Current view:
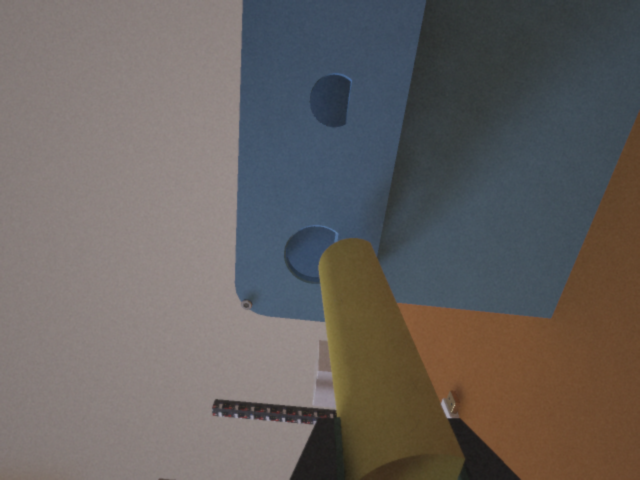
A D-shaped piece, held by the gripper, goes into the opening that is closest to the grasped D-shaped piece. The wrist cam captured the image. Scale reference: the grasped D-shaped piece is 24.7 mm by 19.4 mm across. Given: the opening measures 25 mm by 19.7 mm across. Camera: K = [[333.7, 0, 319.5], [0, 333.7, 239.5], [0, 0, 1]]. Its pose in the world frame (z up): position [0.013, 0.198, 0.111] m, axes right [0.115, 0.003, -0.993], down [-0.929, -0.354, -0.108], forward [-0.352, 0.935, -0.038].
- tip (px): (350, 266)
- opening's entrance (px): (316, 255)
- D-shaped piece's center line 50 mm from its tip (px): (380, 372)
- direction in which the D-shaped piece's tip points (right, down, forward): [-0.07, -0.46, 0.88]
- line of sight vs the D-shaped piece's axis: 34°
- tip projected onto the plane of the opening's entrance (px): (348, 256)
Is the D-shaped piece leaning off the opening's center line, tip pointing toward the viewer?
yes
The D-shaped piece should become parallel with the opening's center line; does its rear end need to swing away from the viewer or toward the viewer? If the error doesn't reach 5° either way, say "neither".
toward
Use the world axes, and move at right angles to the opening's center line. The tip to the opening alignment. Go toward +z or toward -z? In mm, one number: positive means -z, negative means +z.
-13.4
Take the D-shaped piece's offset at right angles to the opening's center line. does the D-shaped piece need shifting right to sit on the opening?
no
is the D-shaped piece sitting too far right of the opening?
yes
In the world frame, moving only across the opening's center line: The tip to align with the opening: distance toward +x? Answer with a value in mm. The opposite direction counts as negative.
-1.0
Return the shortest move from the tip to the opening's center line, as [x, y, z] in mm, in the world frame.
[-1.0, 0.0, 13.4]
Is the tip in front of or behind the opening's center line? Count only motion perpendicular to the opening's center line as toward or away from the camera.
behind
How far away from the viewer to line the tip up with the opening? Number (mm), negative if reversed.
-1.7
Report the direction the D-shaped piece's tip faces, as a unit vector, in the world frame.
[0.11, 0.99, 0.09]
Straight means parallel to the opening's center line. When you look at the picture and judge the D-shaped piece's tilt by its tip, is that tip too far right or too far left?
The tip is too far left.
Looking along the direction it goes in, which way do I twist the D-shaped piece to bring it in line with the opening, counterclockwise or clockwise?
Twist it 7° clockwise.
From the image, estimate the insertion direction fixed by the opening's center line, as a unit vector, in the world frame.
[0.00, 1.00, 0.00]
